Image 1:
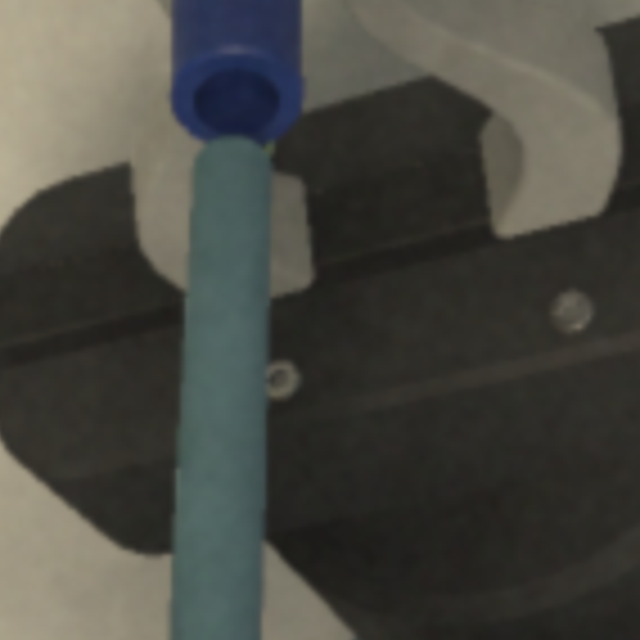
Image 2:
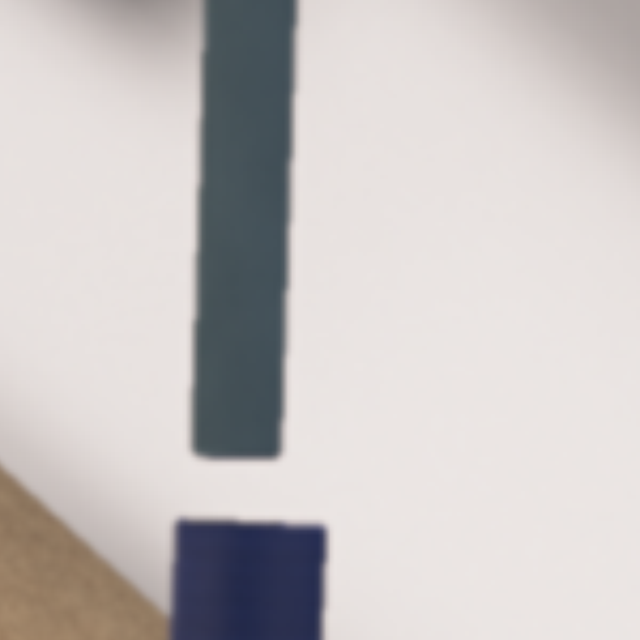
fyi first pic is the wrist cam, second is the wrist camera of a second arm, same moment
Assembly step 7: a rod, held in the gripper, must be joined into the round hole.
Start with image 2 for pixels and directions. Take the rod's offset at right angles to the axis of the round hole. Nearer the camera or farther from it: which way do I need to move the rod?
Farther from it.
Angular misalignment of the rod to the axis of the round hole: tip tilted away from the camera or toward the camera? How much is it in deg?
Toward, 2 degrees
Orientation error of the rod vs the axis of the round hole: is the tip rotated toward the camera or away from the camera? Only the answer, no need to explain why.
Toward
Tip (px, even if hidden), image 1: [232, 164]
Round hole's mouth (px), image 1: [236, 102]
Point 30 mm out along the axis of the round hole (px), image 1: [236, 387]
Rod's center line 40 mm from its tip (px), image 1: [218, 553]
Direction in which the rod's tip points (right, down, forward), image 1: [0.04, -0.85, 0.52]
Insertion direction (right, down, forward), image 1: [0.01, -0.87, 0.50]
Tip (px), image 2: [236, 458]
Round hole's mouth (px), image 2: [251, 520]
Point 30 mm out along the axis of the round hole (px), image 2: [270, 91]
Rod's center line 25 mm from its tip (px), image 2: [247, 97]
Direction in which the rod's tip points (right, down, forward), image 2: [-0.03, 1.00, 0.01]
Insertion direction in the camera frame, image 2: [-0.04, 1.00, 0.05]
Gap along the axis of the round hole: 4 mm
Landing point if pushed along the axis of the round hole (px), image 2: [233, 519]
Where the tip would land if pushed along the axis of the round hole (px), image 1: [232, 127]
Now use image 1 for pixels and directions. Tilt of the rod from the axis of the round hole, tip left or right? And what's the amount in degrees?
Right, 1 degree
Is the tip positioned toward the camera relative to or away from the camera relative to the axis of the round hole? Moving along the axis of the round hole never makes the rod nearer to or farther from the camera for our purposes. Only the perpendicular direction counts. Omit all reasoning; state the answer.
Away
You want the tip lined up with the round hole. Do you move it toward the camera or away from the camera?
Toward
